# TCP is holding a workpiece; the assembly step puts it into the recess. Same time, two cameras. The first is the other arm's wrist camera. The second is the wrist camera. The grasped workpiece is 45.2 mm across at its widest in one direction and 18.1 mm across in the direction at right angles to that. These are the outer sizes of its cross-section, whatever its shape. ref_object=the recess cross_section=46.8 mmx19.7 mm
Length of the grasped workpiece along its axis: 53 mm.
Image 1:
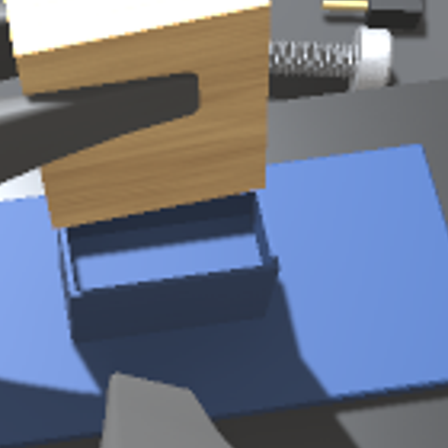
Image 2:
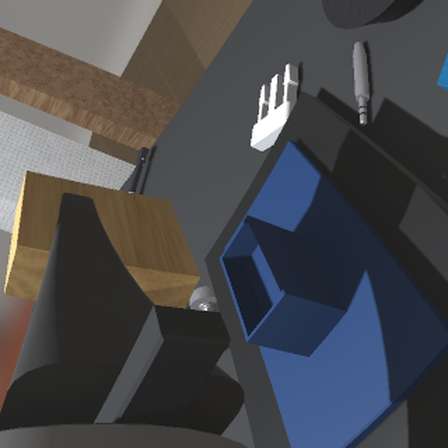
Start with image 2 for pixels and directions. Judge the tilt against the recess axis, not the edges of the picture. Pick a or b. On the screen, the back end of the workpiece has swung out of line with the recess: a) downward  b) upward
a
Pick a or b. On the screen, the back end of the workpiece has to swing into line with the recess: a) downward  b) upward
b
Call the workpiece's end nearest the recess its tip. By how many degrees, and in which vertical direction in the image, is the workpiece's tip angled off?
9° up
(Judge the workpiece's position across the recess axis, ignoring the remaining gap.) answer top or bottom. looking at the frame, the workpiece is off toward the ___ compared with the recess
bottom
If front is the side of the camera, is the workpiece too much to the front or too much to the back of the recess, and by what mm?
Too much to the front, 5.1 mm.
